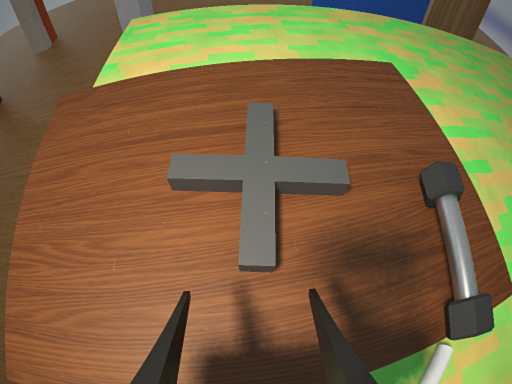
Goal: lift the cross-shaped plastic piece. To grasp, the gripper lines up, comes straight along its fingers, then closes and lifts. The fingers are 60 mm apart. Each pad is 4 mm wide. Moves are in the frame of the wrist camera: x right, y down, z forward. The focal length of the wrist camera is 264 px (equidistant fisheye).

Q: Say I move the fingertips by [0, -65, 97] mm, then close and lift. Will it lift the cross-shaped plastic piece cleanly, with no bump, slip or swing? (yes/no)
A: no

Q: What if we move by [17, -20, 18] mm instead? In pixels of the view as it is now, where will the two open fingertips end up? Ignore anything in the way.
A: [226, 249] and [333, 246]

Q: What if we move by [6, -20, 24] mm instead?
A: [209, 246] and [312, 244]

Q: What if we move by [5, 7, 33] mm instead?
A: [211, 285] and [306, 282]

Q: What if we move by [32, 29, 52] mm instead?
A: [254, 305] and [336, 300]
